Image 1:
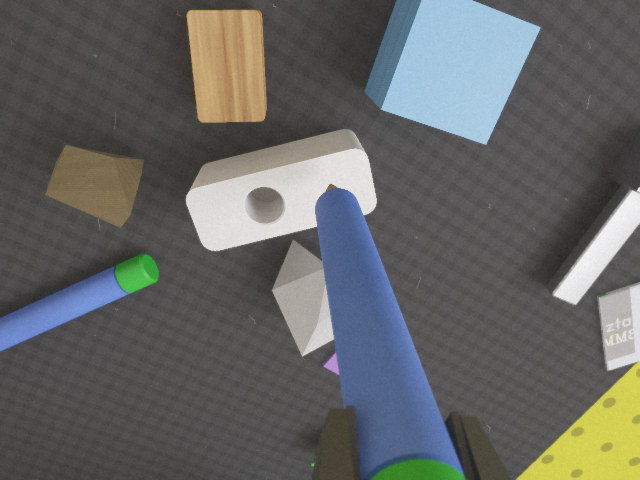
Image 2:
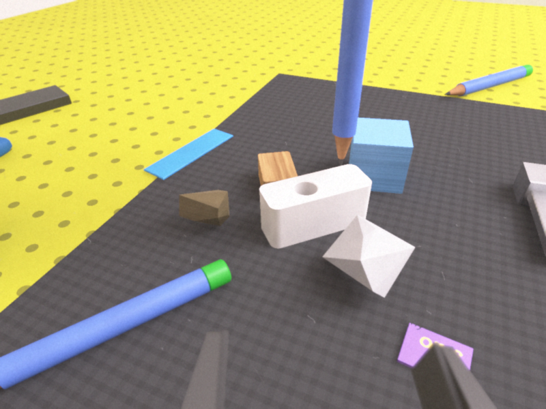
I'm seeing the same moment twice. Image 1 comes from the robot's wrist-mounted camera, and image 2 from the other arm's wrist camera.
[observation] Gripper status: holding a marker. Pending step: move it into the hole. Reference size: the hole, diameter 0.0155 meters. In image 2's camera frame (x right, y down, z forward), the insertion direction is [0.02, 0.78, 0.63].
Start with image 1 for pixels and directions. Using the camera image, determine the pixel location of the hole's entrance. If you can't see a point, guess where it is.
[264, 206]

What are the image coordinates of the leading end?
[330, 185]

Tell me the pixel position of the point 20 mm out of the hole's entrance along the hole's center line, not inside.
[262, 226]

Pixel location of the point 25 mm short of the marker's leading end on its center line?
[337, 209]

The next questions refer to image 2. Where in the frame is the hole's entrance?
[305, 187]

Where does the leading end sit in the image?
[340, 165]

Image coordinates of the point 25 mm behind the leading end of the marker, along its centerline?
[344, 131]

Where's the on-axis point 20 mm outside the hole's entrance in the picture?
[306, 161]

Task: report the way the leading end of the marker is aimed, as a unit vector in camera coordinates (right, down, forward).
[0.02, 0.78, 0.62]

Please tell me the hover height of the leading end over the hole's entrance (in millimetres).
7.9 mm

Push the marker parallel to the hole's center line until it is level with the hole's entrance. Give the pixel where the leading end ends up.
[339, 175]

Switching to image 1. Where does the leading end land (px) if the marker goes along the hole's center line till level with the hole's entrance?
[329, 178]

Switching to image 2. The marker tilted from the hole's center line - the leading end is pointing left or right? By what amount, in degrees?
0.0°

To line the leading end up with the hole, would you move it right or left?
Left

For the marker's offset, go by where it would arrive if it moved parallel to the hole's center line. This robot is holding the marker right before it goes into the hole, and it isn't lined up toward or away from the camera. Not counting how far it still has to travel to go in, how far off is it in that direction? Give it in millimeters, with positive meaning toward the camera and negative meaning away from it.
-17.3 mm

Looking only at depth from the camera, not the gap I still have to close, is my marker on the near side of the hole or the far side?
It's on the far side.

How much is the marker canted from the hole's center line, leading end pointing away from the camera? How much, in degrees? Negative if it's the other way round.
-0.4

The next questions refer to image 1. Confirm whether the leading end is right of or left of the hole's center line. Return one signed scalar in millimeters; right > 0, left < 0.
25.9
